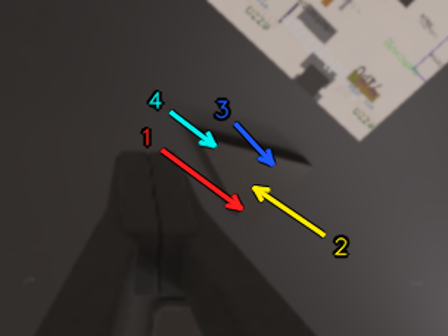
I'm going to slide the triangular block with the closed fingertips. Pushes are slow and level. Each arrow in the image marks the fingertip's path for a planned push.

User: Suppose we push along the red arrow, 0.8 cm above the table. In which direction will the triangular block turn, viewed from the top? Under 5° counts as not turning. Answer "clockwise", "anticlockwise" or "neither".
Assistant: anticlockwise
